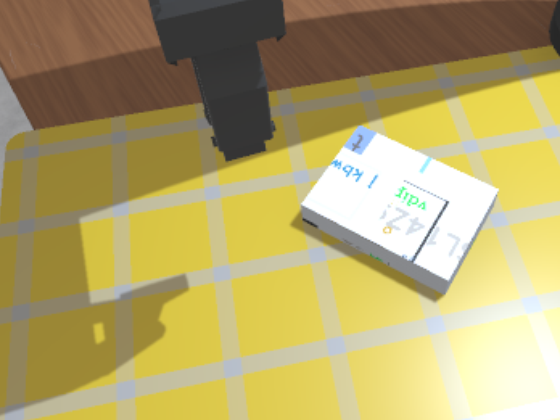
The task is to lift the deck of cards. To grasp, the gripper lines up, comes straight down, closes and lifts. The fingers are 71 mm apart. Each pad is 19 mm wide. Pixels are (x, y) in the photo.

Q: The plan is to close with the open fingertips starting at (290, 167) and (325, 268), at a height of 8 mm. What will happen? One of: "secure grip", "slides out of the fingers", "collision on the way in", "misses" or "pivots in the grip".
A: slides out of the fingers
